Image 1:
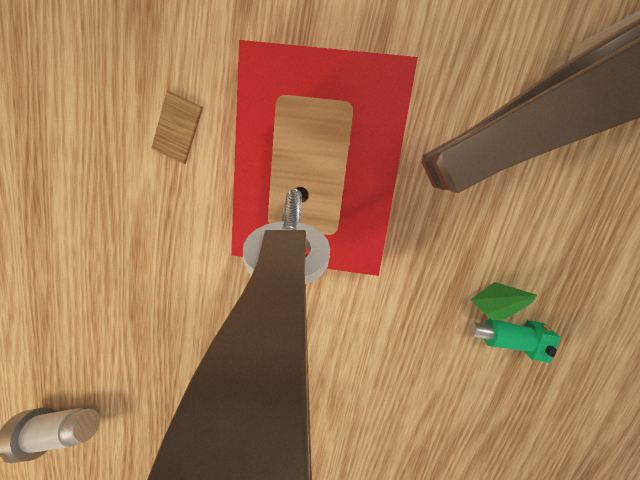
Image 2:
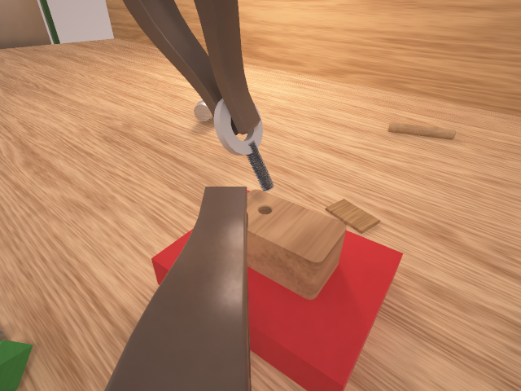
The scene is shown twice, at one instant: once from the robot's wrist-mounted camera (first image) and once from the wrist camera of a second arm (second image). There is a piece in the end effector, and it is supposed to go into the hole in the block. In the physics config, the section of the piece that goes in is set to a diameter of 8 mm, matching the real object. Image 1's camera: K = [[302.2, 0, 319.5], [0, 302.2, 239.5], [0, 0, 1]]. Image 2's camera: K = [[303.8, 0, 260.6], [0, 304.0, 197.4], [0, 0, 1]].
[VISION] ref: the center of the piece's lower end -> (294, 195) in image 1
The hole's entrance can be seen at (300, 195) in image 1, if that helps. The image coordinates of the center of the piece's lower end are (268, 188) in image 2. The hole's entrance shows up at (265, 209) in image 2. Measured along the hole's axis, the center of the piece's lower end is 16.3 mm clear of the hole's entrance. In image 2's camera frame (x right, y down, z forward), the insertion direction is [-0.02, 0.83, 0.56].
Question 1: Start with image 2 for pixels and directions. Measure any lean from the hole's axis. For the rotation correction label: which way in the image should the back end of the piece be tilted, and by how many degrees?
Right, 24°

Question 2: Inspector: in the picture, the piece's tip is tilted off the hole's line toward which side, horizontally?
Right
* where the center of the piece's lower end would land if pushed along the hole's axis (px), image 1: (299, 192)
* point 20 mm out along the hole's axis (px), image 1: (294, 199)
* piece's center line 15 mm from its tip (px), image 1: (292, 213)
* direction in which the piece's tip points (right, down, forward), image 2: [0.39, 0.82, 0.41]
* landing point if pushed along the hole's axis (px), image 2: (267, 209)
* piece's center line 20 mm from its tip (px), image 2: (255, 159)

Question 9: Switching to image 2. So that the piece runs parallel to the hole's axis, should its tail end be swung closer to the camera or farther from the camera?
closer
